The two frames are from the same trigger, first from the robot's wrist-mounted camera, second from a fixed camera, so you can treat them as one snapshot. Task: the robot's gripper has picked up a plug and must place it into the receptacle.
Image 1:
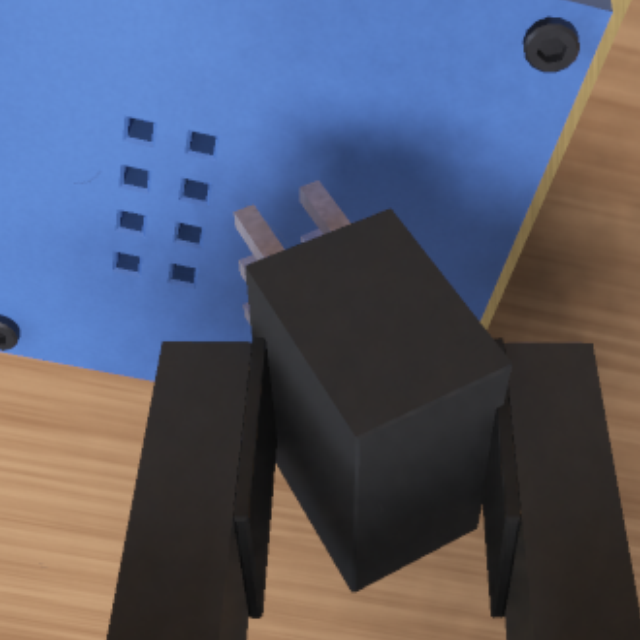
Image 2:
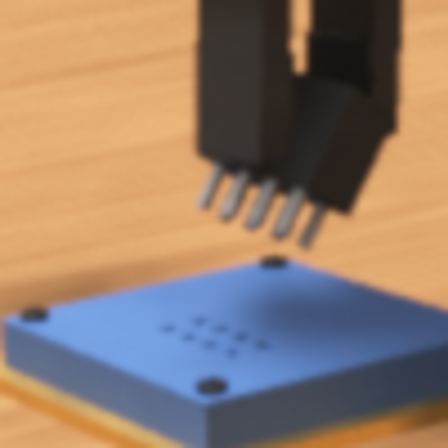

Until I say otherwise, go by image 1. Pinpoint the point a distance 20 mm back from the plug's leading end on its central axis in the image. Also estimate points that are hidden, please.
(363, 395)

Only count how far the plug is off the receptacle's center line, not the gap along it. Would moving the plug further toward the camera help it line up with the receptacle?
No

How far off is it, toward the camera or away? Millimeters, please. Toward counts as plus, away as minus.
+11 mm

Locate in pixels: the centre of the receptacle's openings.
(162, 208)

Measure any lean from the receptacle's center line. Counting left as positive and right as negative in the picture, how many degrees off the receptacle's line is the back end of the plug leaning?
-33.9°

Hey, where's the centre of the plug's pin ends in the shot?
(281, 273)

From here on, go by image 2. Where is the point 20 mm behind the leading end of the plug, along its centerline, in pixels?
(291, 143)

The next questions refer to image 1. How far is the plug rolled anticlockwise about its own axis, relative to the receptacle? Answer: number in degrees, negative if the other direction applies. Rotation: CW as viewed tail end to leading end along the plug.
+12.7

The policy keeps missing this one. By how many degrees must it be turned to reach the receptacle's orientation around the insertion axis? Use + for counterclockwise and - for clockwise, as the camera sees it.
-12.7°

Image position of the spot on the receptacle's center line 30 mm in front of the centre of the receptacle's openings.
(111, 373)

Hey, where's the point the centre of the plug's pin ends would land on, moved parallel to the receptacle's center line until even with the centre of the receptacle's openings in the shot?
(299, 176)

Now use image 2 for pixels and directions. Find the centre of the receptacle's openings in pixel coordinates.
(216, 336)

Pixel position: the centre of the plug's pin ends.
(251, 228)

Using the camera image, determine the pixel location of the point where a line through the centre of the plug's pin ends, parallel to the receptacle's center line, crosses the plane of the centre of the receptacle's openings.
(254, 310)

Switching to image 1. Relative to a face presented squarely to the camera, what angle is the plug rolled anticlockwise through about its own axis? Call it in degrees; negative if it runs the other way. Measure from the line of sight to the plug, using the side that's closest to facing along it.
-19.1

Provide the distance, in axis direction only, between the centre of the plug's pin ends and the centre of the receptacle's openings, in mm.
19 mm

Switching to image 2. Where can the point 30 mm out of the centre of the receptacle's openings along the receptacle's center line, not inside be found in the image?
(211, 198)

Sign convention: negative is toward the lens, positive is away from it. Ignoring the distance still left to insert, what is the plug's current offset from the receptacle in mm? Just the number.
18
